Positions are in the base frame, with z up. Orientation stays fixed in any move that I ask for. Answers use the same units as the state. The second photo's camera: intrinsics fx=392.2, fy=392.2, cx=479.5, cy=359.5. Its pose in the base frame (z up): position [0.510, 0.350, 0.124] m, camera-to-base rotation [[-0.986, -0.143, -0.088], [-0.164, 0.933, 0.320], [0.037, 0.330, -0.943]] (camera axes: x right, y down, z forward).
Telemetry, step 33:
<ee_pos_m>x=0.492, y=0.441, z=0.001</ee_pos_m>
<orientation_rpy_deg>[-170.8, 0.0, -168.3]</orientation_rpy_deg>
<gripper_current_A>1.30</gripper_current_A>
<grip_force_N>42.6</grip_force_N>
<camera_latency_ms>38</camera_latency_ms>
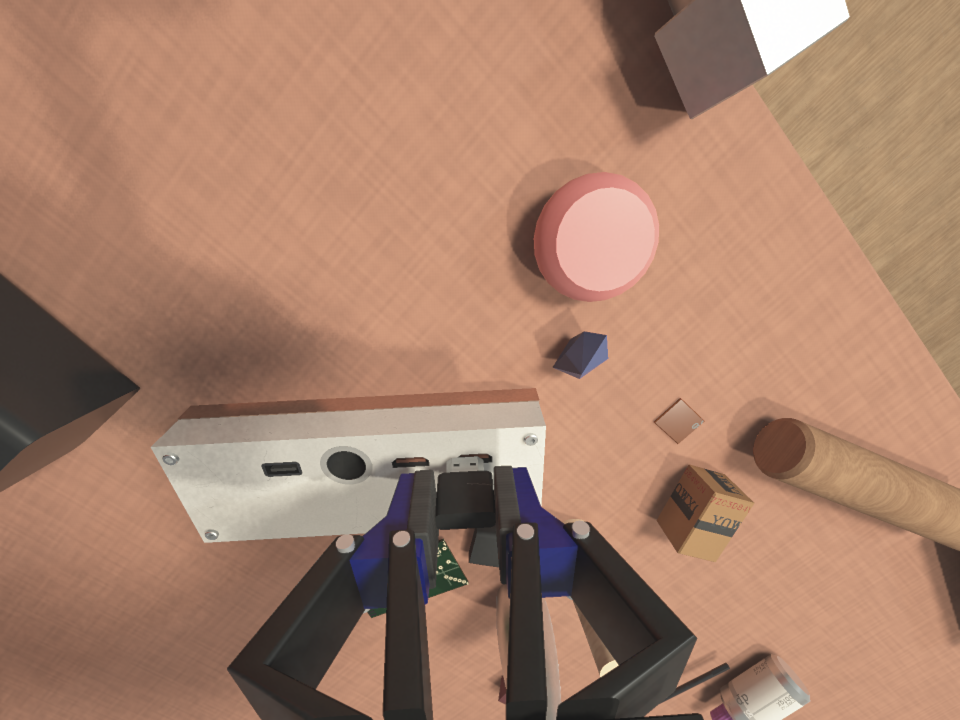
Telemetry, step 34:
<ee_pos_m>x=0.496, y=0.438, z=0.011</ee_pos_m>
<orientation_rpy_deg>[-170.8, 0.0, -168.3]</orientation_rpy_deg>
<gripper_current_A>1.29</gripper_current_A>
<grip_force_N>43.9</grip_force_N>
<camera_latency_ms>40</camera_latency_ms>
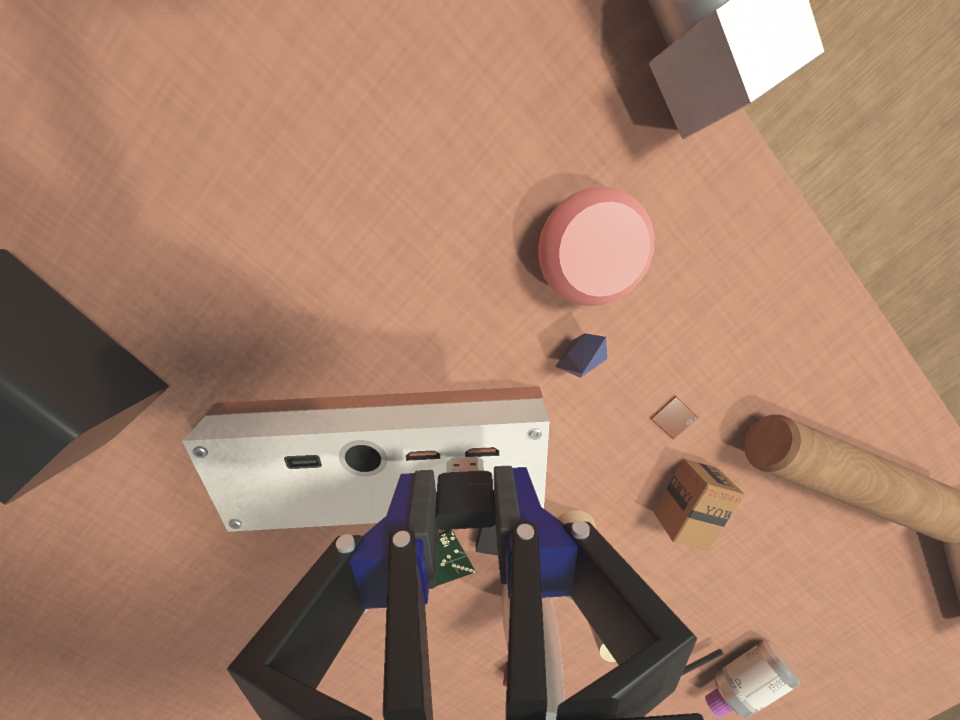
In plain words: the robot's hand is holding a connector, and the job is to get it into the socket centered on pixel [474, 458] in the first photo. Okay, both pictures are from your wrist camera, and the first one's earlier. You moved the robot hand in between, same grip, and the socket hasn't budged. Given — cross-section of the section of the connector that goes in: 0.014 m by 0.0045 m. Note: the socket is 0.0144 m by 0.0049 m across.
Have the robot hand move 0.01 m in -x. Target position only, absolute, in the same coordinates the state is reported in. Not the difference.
x=0.486, y=0.438, z=0.011
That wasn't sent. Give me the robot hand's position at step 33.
x=0.492, y=0.441, z=0.001
